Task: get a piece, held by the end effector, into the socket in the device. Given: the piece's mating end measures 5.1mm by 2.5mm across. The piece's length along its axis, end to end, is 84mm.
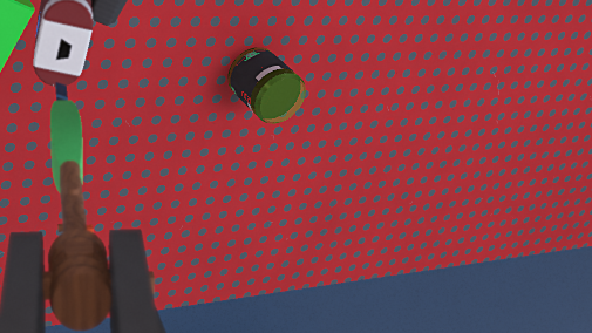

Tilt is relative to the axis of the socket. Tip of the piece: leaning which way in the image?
Left
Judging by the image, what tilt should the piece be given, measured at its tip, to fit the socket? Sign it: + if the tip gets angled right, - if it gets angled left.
2°
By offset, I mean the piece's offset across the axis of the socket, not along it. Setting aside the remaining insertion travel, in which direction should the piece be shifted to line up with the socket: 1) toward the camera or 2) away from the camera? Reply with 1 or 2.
1
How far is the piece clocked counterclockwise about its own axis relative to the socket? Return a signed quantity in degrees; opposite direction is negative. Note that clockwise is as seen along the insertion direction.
+14
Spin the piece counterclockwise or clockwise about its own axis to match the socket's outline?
Clockwise
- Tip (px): (61, 91)
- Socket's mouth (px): (64, 50)
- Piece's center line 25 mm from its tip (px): (65, 136)
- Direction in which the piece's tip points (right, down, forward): [-0.10, -0.43, 0.90]
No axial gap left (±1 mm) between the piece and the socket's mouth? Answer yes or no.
No
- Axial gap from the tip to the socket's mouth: 13.4 mm
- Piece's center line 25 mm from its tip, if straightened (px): (60, 135)
